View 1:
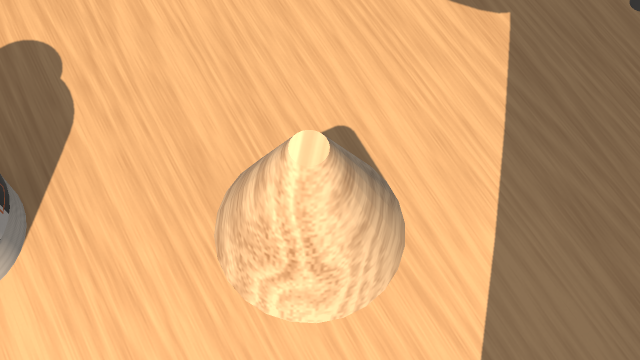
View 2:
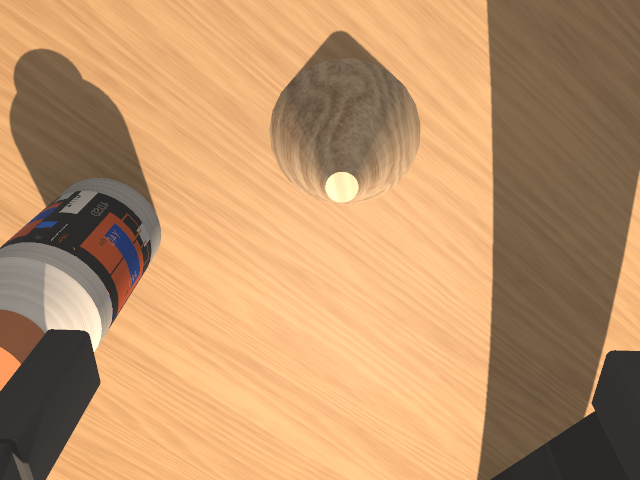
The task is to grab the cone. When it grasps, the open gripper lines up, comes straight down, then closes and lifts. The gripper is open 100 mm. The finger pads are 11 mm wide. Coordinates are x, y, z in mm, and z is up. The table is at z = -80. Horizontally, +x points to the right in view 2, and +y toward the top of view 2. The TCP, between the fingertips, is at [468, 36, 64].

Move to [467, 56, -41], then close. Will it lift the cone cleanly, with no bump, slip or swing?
No
